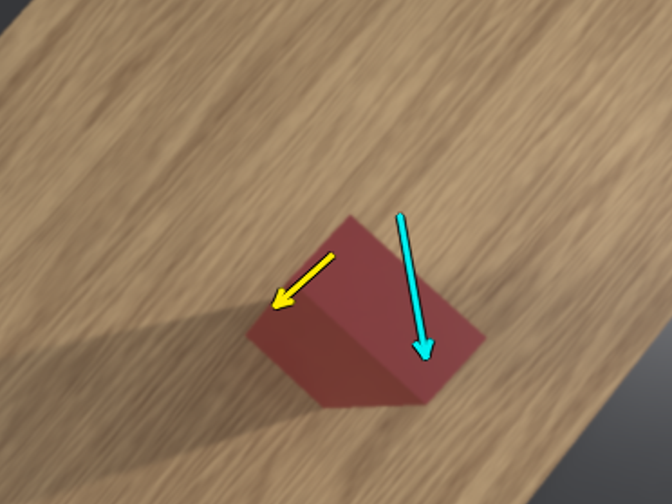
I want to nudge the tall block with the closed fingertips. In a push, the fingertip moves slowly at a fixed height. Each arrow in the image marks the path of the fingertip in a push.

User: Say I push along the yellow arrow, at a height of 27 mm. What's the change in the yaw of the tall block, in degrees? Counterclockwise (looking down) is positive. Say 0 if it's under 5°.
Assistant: 30
